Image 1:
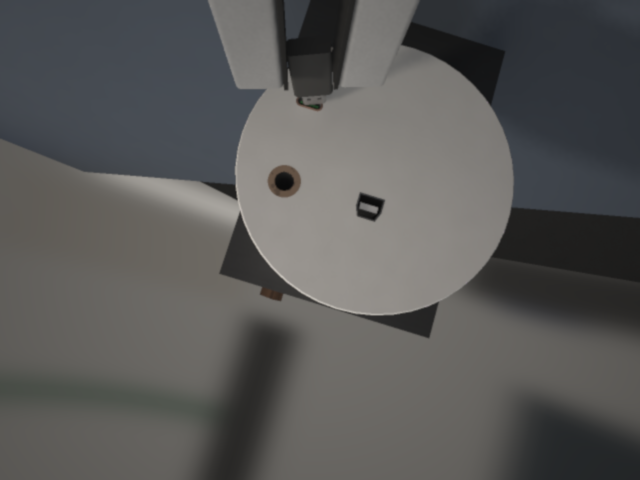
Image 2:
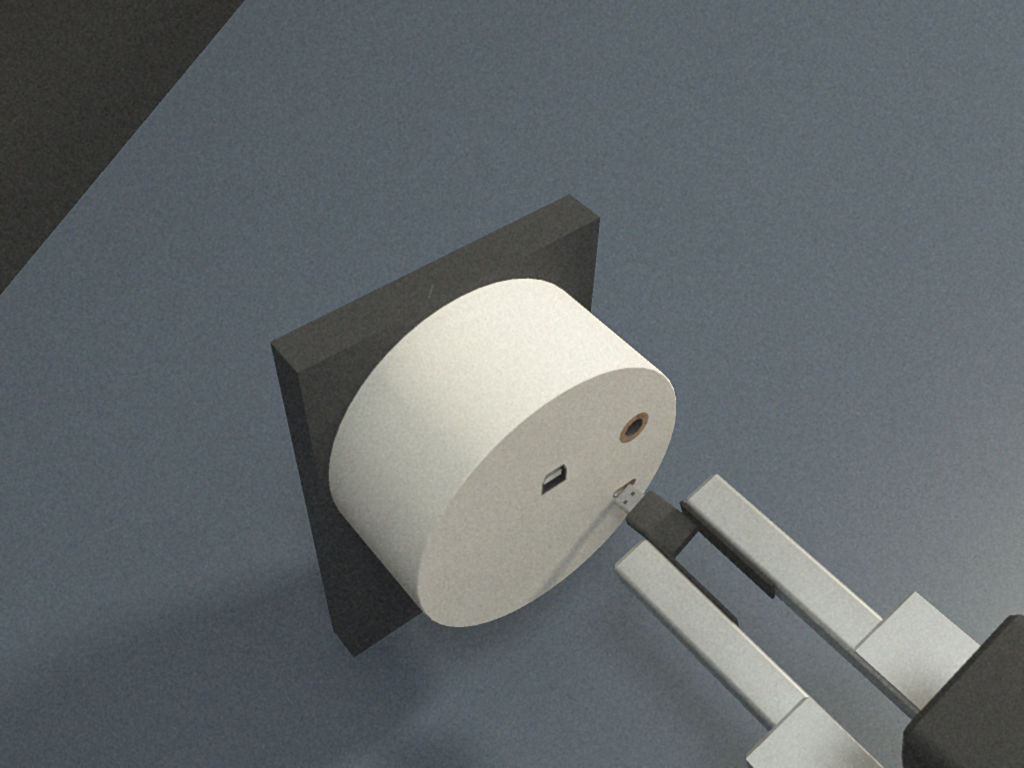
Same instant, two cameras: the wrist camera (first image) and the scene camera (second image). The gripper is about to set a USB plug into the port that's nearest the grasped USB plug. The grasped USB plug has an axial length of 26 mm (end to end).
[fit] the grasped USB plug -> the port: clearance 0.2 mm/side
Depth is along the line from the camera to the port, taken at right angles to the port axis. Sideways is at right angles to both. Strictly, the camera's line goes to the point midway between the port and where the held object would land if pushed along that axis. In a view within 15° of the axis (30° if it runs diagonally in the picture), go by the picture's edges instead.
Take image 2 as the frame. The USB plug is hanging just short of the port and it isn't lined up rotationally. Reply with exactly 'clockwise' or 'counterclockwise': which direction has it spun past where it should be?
counterclockwise
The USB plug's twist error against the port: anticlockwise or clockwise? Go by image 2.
The twist error is anticlockwise.
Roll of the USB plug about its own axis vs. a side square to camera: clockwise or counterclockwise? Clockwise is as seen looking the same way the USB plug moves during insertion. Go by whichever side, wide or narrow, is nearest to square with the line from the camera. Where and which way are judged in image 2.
Clockwise
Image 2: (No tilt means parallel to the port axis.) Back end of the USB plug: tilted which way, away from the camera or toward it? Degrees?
Away from the camera, 4°
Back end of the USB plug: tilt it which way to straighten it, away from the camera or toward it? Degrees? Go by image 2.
Toward the camera, 4°
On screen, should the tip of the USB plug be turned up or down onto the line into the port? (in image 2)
up
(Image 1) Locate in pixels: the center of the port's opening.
(309, 103)
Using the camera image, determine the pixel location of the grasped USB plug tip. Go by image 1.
(314, 101)
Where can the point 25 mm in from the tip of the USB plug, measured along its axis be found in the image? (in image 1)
(308, 48)
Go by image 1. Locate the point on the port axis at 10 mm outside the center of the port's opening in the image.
(310, 86)
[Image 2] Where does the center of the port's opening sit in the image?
(624, 487)
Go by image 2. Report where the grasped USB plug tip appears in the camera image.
(621, 493)
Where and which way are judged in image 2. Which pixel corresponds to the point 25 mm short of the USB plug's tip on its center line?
(682, 540)
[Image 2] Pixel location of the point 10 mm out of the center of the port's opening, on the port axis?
(645, 508)
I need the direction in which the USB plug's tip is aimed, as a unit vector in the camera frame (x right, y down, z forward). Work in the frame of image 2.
[-0.71, -0.54, 0.46]
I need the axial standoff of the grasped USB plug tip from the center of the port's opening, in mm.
1 mm
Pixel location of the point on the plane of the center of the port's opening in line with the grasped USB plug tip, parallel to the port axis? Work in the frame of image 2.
(620, 492)
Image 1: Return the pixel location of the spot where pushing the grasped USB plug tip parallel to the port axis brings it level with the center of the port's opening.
(314, 102)
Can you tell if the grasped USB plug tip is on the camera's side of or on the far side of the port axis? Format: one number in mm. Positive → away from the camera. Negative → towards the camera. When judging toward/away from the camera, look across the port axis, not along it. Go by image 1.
+1
